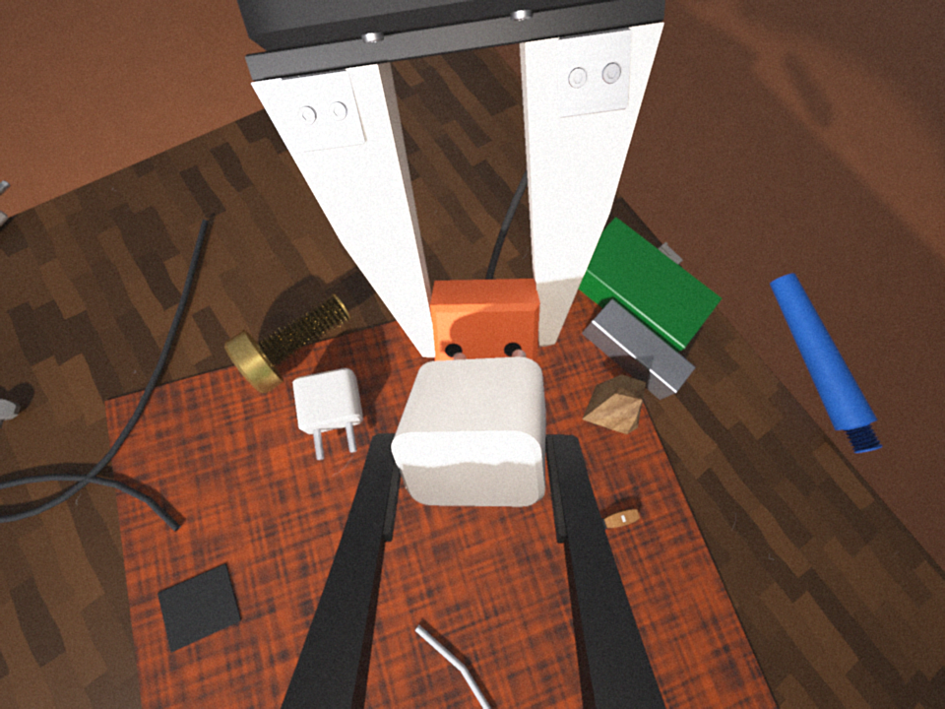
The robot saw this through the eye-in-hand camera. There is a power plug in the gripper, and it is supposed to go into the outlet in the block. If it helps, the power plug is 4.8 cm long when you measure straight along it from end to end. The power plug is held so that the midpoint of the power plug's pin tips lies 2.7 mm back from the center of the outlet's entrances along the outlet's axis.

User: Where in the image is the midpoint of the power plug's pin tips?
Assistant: [489, 356]

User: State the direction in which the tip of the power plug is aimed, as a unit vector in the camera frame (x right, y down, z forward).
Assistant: [0.13, -0.58, 0.80]

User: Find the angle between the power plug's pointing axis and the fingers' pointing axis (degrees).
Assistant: 10

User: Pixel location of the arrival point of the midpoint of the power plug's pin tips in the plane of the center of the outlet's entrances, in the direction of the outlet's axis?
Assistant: [489, 351]

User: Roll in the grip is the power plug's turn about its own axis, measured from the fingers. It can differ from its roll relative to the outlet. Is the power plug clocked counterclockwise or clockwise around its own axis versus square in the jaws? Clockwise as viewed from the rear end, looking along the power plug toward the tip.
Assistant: Counterclockwise

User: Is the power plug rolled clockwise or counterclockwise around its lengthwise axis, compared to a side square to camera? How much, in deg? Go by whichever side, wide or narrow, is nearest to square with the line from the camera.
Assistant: 16° counterclockwise

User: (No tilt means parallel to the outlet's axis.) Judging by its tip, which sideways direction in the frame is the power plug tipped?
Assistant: Right

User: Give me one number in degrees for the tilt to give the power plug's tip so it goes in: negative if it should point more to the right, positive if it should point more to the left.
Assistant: +7°

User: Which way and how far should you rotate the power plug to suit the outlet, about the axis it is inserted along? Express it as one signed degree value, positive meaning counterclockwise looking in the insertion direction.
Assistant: -7°

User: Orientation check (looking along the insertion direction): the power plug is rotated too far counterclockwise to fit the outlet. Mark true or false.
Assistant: True

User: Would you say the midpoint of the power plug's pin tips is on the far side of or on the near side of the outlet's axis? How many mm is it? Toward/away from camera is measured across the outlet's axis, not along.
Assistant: 0.5 mm to the far side

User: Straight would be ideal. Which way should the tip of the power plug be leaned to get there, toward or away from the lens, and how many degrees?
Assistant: Away from the lens, 2°

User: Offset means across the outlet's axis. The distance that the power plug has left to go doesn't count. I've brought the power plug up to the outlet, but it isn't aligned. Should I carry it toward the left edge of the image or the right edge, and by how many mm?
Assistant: The left edge, 1.9 mm

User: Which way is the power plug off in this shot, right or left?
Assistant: It's off to the right.
